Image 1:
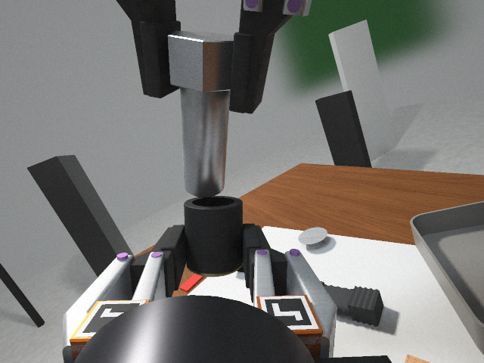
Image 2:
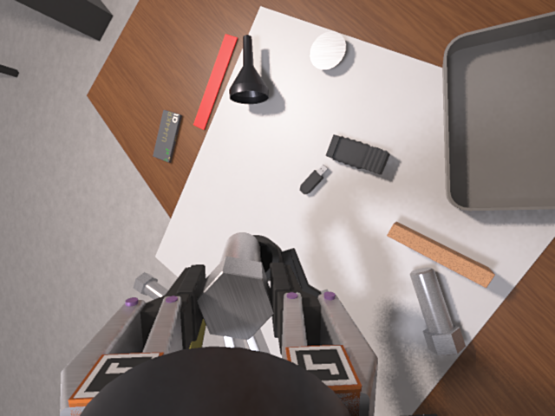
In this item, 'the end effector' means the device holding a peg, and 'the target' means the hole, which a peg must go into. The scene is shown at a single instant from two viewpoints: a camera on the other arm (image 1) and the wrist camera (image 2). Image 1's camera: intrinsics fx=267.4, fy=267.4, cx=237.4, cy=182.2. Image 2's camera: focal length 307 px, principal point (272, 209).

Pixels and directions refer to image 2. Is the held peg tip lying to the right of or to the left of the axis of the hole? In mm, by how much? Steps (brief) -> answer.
Leading end at (242, 248), hole at (255, 258)
Gap along the axis ≈ 6.9 mm
Pushed straight in, it lands at (244, 249)
Its miss has a component of 11.3 px left
Scale that way ≈ 1.34 px/mm
Offset = 11.3 / 1.34 = 8.4 mm
=> 8.4 mm left
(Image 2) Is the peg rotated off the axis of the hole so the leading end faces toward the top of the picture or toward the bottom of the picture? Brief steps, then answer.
Leading end at (242, 248)
50 mm back along its center line: (239, 276)
If it were straight, that would be at (220, 240)
The difference has a component of 35.8 px toward the bottom of the picture
At about 1.83 px/mm, that's 35.8 / 1.83 = 19.6 mm
Its tail end leans asin(19.6 / 50) = 23° that way, so its leading end points toward the top of the picture
=> Up
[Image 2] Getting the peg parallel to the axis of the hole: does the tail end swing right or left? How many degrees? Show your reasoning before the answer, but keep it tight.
Leading end at (242, 248)
50 mm back along its center line: (239, 276)
If it were straight, that would be at (220, 240)
The difference has a component of 16.9 px right
At about 1.76 px/mm, that's 16.9 / 1.76 = 9.6 mm
Its tail end leans asin(9.6 / 50) = 11° that way, so its leading end points left
=> 11° left
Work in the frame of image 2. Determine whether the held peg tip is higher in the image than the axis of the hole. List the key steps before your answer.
Leading end at (242, 248), hole at (255, 258)
Gap along the axis ≈ 6.9 mm
Pushed straight in, it lands at (244, 249)
Its miss has a component of 9.6 px toward the top of the picture
Scale that way ≈ 1.38 px/mm
Offset = 9.6 / 1.38 = 7.0 mm
=> Yes
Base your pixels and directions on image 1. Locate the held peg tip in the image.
(204, 187)
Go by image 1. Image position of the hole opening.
(213, 201)
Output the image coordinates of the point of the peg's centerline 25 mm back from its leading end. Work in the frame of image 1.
(204, 151)
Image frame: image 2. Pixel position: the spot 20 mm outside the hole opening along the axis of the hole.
(249, 256)
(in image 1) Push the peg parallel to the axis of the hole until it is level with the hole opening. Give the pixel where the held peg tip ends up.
(204, 198)
